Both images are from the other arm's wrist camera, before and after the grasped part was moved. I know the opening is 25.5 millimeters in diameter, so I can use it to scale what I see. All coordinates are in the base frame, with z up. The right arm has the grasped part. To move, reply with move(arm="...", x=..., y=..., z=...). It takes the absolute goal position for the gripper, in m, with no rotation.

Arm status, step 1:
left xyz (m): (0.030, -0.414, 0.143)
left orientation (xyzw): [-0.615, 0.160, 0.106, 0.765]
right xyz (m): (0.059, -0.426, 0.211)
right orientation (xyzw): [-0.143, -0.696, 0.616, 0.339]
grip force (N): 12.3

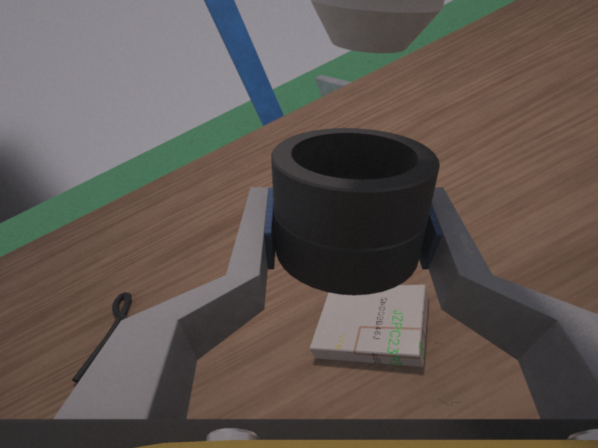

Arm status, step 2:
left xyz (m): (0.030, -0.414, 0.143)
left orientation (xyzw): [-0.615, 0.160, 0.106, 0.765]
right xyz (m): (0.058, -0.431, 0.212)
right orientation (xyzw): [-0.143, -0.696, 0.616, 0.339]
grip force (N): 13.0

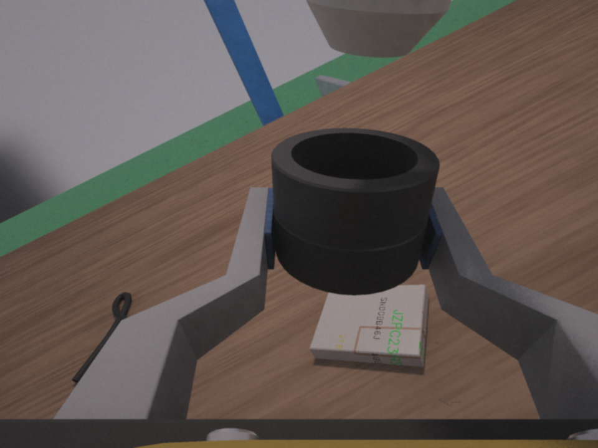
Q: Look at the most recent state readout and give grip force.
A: 13.0 N
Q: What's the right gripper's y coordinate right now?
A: -0.431
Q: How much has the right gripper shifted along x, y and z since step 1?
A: (-0.001, -0.005, 0.001)
